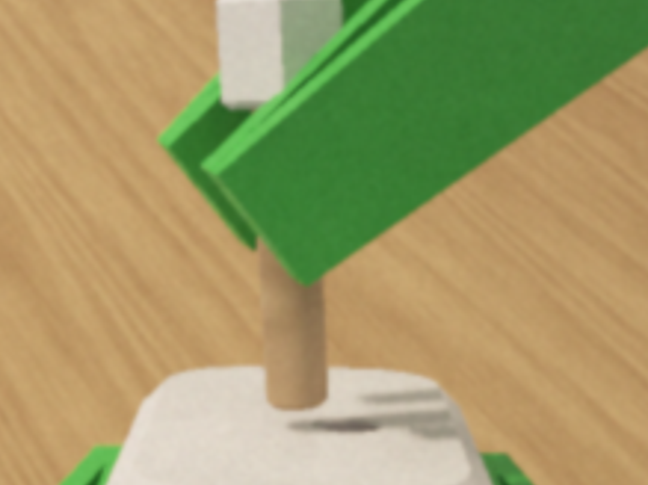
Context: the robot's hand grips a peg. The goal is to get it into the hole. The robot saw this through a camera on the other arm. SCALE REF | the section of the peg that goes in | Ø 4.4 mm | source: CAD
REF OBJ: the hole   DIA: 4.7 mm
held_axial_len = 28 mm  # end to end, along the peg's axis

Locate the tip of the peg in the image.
(297, 405)

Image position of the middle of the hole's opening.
(348, 424)

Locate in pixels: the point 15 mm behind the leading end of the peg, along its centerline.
(287, 191)

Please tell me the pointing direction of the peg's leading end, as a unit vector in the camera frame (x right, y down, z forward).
[0.06, 0.97, 0.24]

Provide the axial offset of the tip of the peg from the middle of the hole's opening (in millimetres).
1.7

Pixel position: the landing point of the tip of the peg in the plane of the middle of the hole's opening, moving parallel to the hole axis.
(297, 428)

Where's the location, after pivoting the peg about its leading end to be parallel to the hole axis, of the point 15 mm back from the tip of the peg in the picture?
(301, 191)

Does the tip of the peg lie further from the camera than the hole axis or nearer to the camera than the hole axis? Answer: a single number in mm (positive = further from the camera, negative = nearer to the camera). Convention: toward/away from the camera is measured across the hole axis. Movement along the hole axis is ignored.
-1.4

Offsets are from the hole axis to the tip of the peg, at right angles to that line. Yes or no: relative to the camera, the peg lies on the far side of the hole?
No

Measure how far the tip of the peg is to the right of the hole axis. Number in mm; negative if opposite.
-3.6
